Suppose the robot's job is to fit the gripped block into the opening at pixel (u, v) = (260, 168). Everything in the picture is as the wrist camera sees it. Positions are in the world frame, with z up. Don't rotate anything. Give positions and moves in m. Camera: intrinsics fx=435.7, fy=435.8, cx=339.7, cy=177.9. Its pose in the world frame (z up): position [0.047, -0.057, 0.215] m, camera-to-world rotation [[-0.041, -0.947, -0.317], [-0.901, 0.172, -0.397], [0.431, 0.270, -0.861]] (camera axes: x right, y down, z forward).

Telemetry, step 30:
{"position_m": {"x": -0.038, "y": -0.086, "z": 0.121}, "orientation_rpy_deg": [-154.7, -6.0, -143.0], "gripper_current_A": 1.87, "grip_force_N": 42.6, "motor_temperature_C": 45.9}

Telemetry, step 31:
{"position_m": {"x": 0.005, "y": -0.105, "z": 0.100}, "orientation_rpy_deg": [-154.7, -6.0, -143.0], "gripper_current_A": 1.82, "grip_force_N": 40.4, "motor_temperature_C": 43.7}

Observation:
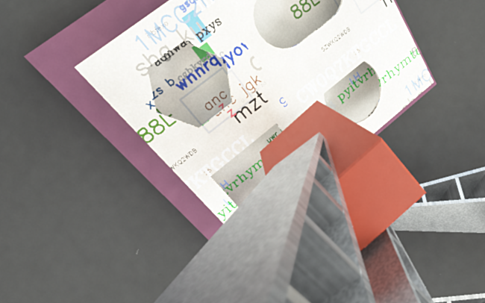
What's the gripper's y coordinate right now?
-0.105

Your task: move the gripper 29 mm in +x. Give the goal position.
{"x": 0.034, "y": -0.105, "z": 0.100}

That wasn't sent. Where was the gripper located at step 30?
{"x": -0.038, "y": -0.086, "z": 0.121}
